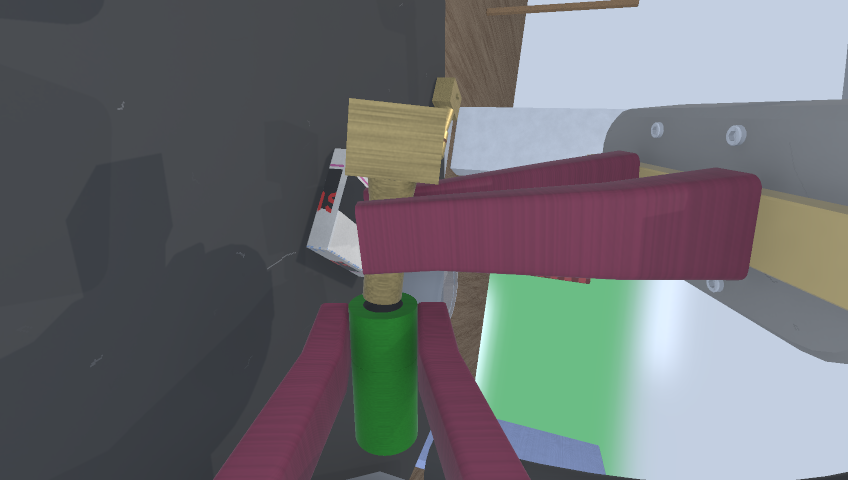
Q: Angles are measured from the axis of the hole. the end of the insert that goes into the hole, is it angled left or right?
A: left
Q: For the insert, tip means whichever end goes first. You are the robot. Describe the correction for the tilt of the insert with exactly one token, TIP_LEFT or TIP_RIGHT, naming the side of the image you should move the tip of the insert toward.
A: TIP_RIGHT
